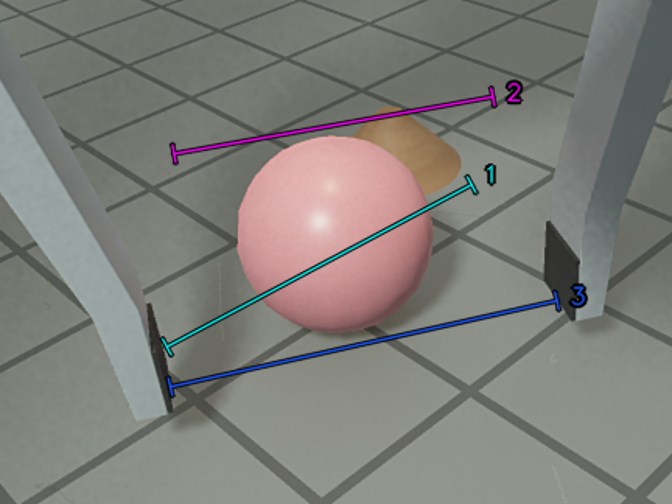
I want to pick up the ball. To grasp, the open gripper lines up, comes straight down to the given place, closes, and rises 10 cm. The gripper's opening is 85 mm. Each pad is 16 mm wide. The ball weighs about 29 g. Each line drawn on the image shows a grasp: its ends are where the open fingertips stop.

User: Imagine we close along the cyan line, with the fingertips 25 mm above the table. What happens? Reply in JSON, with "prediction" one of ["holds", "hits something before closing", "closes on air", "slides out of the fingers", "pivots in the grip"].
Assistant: {"prediction": "holds"}
